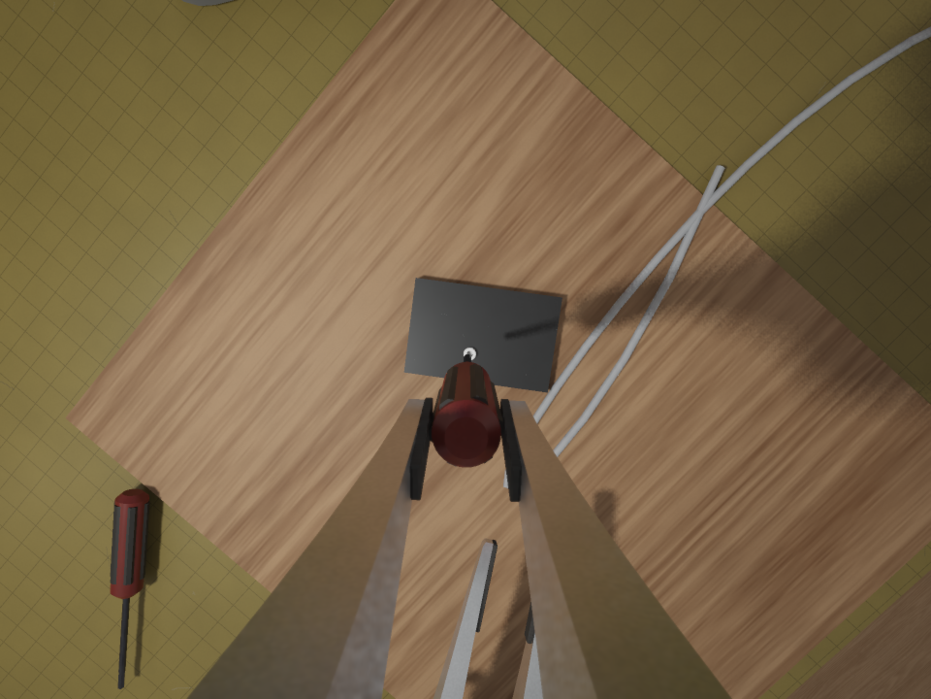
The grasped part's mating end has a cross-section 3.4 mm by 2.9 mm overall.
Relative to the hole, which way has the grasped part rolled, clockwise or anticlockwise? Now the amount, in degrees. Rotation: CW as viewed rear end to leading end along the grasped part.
Unclear from this view: somewhere between 16° clockwise and 20° anticlockwise. I'd look again from closer, or from another side.

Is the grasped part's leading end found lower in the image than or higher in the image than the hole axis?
higher

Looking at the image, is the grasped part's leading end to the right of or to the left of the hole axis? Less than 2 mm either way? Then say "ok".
ok

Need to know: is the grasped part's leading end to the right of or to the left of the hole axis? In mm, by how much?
0.4 mm right

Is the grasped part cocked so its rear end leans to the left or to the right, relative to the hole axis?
right

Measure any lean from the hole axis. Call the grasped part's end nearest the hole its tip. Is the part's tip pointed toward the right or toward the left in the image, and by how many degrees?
Toward the left, 2°

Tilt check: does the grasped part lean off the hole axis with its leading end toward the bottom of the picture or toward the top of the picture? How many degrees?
2° up

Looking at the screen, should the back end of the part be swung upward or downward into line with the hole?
upward

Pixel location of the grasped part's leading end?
(467, 357)

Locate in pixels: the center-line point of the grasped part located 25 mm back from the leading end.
(467, 367)

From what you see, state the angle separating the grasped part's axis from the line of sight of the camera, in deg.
9

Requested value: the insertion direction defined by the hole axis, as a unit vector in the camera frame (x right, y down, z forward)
[0.05, -0.11, 0.99]

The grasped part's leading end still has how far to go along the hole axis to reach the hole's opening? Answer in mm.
Can't tell exactly from nearly end-on: probably 13 to 40 mm. A look from the side would settle it.

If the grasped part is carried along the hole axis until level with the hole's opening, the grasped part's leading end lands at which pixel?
(470, 349)

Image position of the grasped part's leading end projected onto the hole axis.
(466, 363)

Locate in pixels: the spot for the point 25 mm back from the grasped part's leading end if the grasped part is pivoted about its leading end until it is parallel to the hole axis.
(464, 365)
